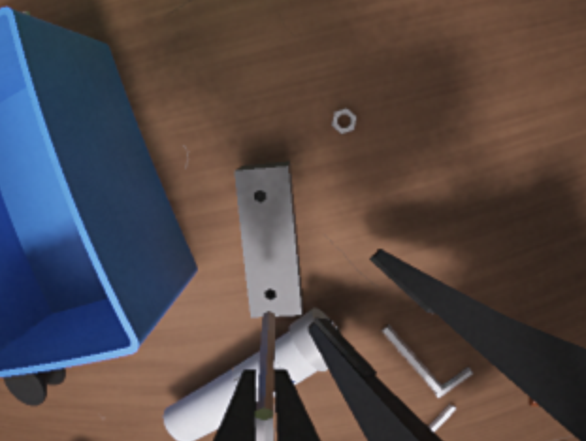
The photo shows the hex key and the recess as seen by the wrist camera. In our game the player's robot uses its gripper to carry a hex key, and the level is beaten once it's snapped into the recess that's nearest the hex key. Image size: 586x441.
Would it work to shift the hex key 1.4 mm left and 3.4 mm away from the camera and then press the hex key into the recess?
Not yet. Swing the hex key's rear end 5° left and 5° towards the camera, pivoting on its tip. Turn it 5° counterclockwise, as seen from its rear end. Then make that move, and slide it straight in.
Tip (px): [268, 316]
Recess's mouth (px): [270, 294]
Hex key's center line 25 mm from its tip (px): [267, 356]
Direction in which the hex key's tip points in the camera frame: [0.03, -0.08, 1.00]
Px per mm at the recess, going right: 2.4
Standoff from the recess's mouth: 28.2 mm
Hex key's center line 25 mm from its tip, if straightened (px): [261, 349]
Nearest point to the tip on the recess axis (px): [263, 323]
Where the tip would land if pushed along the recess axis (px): [275, 288]
